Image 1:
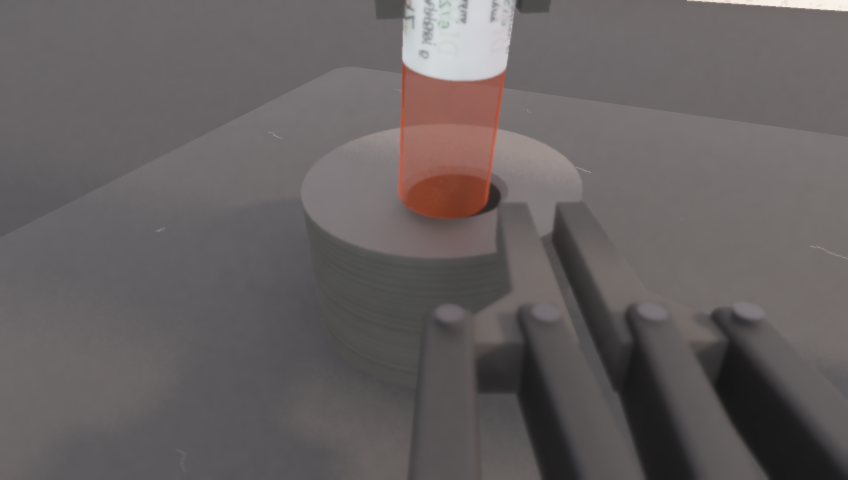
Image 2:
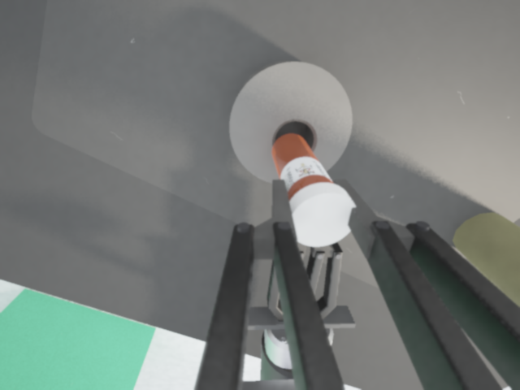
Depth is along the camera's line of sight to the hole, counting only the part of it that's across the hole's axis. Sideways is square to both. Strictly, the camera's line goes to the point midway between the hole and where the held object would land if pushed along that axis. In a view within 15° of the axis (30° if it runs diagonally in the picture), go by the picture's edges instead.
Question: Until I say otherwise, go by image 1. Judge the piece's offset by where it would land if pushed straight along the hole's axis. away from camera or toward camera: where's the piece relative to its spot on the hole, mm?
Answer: toward camera, 6.1 mm
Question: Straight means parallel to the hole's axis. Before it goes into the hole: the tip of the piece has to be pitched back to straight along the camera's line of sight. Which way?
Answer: Toward the lens
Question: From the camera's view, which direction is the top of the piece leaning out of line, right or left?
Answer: Right
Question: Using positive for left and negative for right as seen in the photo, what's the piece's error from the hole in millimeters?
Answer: +3.2 mm
